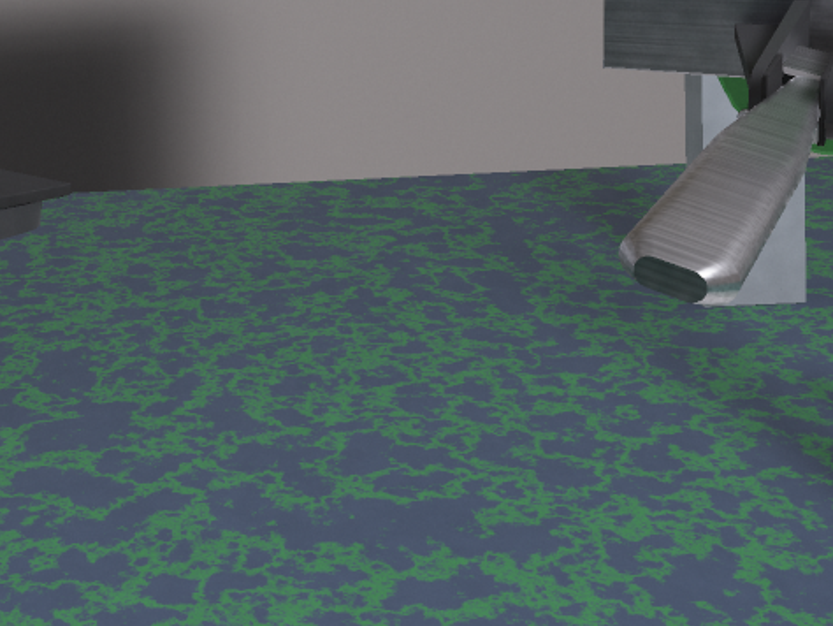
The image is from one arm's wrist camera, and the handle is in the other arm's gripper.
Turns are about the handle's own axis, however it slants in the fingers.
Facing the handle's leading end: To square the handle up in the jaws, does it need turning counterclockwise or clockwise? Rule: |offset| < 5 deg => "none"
counterclockwise
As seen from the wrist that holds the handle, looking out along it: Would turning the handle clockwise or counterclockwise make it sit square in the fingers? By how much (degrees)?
13 deg clockwise
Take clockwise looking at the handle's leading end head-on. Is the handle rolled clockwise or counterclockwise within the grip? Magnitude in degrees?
13 deg clockwise
